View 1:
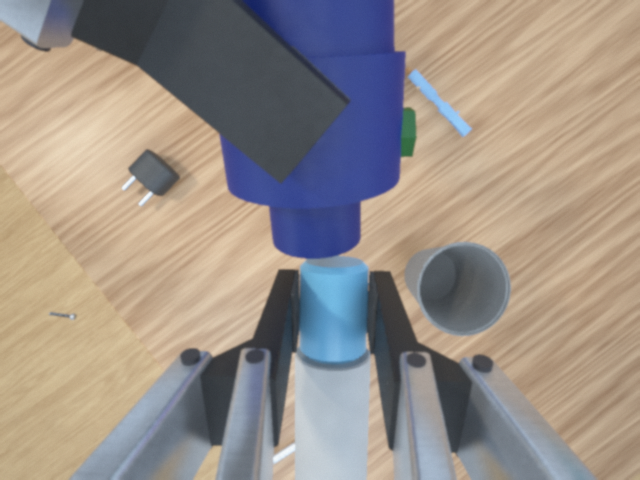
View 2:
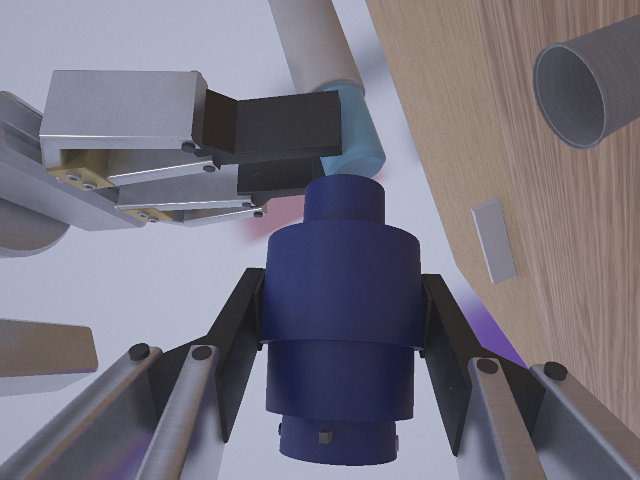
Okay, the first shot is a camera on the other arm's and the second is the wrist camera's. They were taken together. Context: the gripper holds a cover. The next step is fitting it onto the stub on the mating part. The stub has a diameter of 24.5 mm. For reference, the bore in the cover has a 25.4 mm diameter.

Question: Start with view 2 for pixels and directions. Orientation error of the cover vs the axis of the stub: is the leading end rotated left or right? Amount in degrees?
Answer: 17 degrees right

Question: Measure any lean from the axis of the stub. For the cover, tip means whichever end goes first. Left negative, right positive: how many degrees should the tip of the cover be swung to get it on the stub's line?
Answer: -17°

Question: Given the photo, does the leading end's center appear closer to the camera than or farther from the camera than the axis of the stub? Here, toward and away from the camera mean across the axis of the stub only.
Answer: closer
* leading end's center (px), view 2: (344, 192)
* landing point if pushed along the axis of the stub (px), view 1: (316, 265)
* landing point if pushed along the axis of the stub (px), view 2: (337, 171)
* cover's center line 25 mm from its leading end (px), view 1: (312, 164)
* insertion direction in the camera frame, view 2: [-0.26, -0.91, 0.32]
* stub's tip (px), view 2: (357, 172)
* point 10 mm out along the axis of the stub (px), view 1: (334, 233)
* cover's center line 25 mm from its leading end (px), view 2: (342, 257)
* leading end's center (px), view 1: (316, 238)
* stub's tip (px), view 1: (334, 261)
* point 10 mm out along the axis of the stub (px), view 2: (365, 194)

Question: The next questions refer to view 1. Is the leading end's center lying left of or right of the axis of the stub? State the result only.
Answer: left

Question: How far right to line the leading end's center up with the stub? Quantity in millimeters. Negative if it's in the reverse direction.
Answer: 6.1
